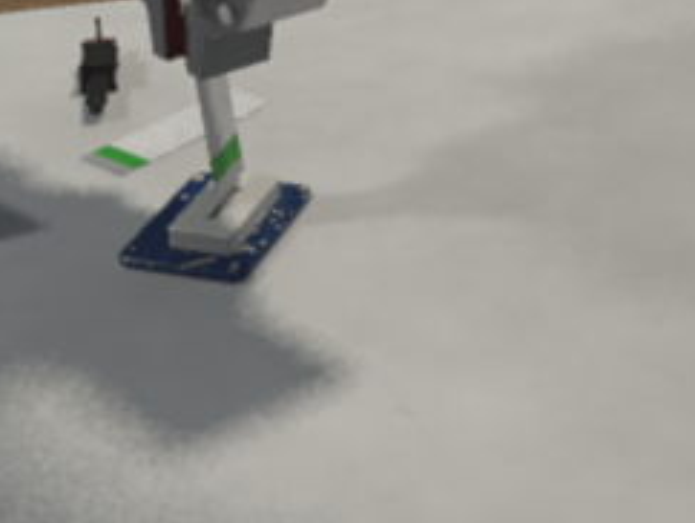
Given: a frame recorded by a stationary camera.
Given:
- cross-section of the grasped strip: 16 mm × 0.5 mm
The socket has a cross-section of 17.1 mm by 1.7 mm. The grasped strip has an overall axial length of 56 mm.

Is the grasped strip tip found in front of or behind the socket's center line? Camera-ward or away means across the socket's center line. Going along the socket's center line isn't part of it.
behind
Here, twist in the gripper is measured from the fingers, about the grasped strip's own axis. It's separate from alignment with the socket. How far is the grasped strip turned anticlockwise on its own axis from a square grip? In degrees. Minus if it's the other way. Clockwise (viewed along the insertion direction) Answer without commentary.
31.7
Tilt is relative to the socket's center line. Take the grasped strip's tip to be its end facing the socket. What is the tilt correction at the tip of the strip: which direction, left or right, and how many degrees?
Left, 5.3°
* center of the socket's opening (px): (225, 201)
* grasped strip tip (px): (230, 184)
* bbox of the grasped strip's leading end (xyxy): [216, 170, 244, 199]
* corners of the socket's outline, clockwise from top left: (236, 184), (242, 185), (213, 218), (207, 217)
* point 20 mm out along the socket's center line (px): (219, 124)
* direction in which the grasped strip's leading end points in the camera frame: [0.13, 0.91, 0.39]
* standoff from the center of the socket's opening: 2 mm
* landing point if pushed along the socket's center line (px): (231, 191)
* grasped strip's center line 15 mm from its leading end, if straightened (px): (226, 127)
